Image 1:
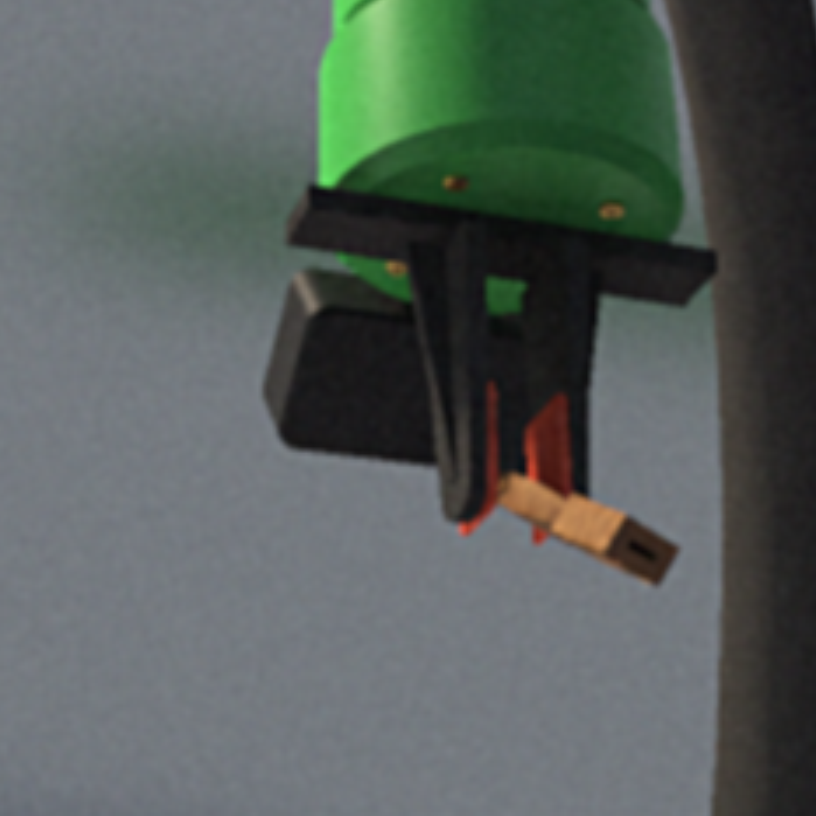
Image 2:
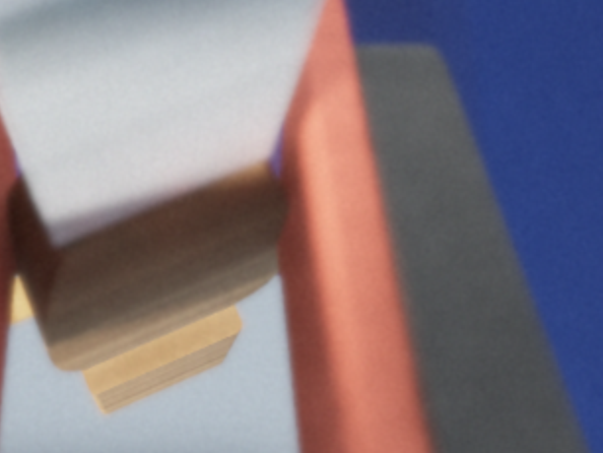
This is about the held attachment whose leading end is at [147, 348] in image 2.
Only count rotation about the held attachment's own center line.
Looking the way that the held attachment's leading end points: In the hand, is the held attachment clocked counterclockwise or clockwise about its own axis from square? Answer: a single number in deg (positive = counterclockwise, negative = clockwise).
23
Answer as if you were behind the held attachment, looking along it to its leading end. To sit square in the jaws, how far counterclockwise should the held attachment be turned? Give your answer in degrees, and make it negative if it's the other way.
-23
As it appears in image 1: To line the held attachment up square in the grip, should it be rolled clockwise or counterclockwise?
Counterclockwise
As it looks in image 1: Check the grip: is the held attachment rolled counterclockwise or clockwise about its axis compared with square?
Clockwise
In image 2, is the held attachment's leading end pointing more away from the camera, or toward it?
Away
